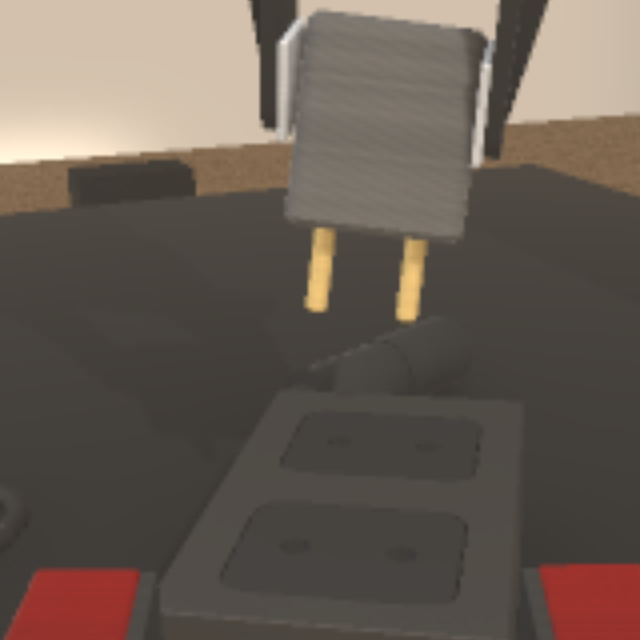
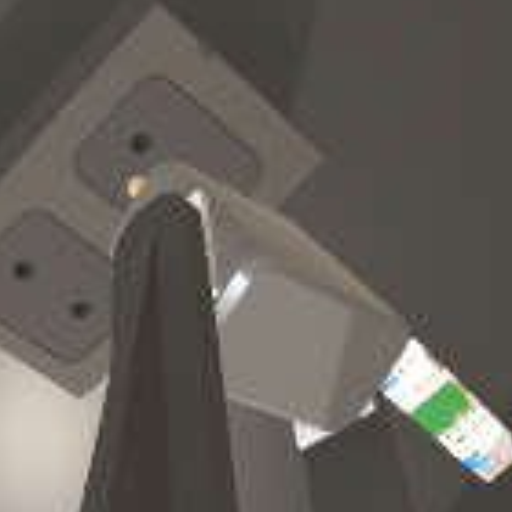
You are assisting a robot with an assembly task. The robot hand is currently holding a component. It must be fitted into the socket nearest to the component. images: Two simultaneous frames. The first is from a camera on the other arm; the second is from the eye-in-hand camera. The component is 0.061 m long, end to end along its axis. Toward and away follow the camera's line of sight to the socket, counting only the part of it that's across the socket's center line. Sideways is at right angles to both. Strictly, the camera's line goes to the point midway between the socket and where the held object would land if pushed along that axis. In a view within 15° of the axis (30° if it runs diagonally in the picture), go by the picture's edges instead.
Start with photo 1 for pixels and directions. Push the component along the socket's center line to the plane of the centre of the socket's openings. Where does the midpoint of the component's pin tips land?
x=362, y=442

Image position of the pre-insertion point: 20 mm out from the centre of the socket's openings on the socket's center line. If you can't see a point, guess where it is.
x=383, y=355

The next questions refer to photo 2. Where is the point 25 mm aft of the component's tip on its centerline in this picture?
x=218, y=254

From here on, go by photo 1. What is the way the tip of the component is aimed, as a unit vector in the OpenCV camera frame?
[-0.12, 0.99, 0.09]

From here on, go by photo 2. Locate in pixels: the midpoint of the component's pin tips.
x=174, y=204

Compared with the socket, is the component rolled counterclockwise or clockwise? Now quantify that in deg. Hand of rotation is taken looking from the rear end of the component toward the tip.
10 degrees counterclockwise

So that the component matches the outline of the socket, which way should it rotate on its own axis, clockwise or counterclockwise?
clockwise

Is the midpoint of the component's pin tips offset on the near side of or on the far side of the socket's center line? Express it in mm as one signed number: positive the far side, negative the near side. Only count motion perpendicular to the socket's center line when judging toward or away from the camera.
-4.3

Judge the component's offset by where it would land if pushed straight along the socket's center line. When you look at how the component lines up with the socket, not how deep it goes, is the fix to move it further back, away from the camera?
Yes

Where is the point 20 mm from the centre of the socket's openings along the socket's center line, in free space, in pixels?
x=183, y=200

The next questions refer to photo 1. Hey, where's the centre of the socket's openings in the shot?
x=384, y=444

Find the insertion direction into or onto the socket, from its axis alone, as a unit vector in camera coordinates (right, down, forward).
[0.01, 0.98, 0.21]

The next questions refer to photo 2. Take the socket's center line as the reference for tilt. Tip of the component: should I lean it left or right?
Right.

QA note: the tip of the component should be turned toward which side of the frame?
Right

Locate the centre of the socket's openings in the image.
x=169, y=167

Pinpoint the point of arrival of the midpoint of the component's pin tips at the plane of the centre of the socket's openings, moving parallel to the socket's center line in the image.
x=156, y=155

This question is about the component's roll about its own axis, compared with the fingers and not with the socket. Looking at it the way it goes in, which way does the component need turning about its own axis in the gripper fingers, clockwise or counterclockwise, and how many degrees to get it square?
10° clockwise

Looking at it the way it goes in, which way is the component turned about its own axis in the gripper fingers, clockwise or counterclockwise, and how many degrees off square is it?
10° counterclockwise

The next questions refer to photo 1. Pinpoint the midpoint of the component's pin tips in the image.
x=361, y=315

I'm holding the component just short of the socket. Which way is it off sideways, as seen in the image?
Left.

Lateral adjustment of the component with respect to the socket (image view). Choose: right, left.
Right

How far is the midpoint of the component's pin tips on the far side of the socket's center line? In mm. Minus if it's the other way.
+0.9
